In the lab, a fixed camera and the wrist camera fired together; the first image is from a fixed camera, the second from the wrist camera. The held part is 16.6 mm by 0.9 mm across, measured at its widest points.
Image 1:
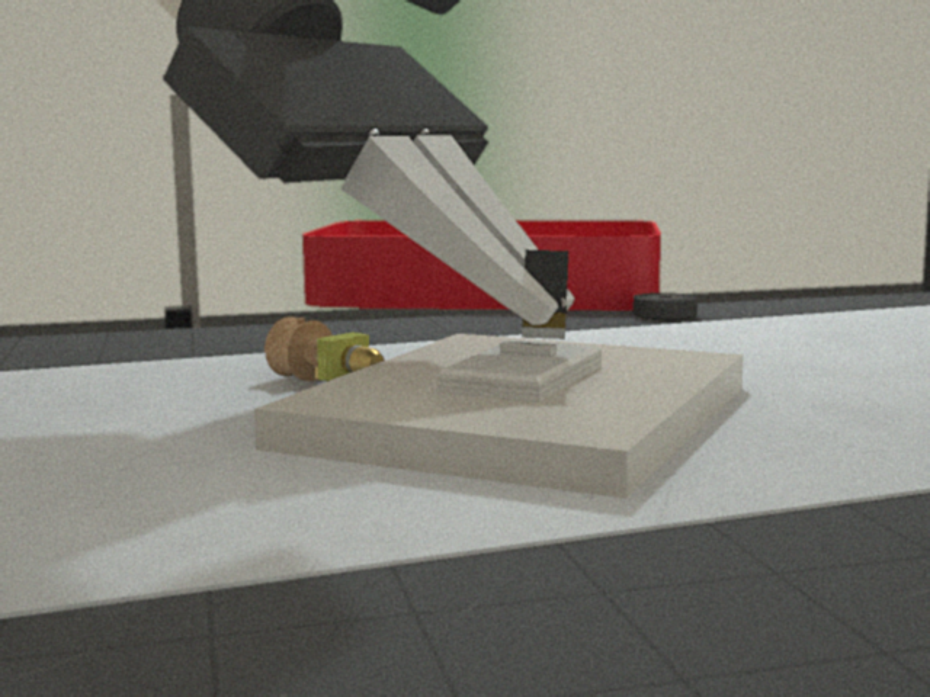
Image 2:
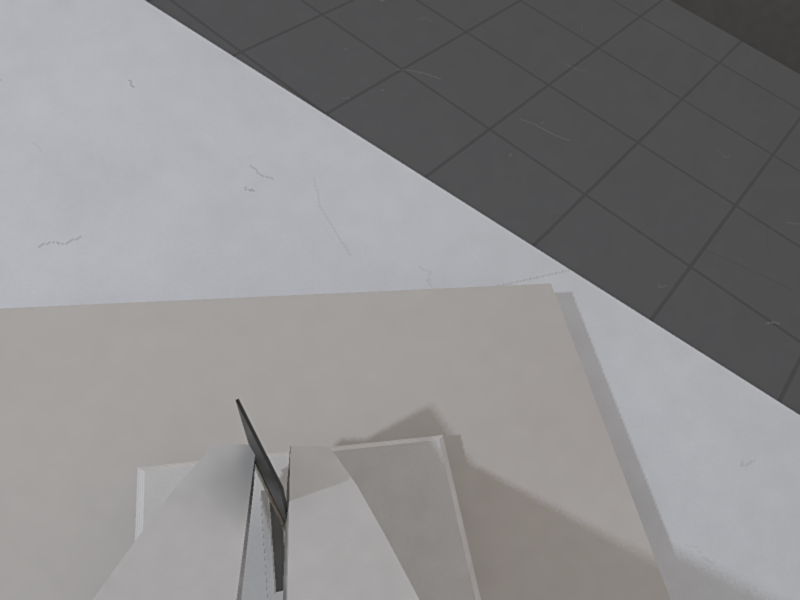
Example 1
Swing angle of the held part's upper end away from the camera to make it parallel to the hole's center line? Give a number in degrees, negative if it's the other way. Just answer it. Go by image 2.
1
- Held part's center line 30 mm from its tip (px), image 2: (260, 450)
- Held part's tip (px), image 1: (543, 338)
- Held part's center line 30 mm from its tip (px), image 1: (546, 259)
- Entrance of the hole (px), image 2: (278, 541)
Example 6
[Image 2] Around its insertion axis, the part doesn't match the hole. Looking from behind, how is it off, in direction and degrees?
Counter-clockwise by 20°
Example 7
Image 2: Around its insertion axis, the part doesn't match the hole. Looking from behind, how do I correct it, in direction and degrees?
Clockwise by 20°
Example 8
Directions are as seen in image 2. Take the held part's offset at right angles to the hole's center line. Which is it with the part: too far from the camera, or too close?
Too far from the camera, 6 mm.
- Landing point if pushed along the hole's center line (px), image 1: (543, 344)
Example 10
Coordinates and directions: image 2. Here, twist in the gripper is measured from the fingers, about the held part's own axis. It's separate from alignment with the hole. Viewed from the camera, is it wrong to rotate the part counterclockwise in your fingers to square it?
Yes
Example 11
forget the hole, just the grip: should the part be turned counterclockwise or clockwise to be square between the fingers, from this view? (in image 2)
clockwise
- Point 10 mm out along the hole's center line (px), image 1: (528, 317)
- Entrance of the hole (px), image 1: (528, 343)
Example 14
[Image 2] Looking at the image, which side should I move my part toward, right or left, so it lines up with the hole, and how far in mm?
Right, 1 mm
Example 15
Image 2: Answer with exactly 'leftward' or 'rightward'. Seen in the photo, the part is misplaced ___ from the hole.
leftward
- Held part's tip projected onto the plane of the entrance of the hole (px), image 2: (275, 510)
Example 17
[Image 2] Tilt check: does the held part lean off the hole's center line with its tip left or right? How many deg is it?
Right, 6°
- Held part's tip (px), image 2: (275, 506)
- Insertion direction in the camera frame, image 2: [-0.18, 0.57, 0.80]
